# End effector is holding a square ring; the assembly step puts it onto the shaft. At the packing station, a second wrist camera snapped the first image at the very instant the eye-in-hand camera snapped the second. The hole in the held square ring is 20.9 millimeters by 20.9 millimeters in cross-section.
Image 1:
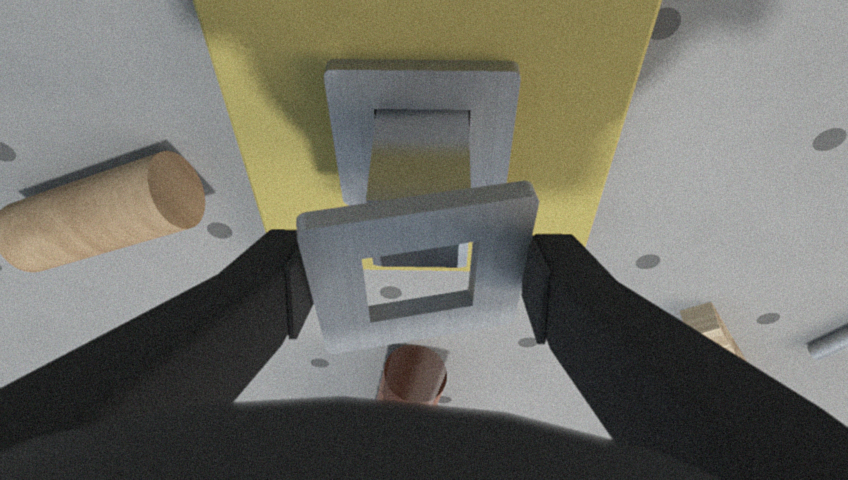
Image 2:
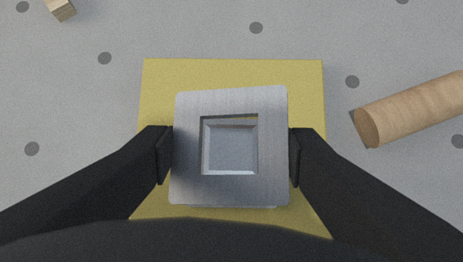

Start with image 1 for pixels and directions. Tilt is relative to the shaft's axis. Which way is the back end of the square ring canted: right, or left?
It's canted right.
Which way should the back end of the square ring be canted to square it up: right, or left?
It should be canted left.
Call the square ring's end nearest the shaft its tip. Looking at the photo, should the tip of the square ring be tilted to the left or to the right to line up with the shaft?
To the right.
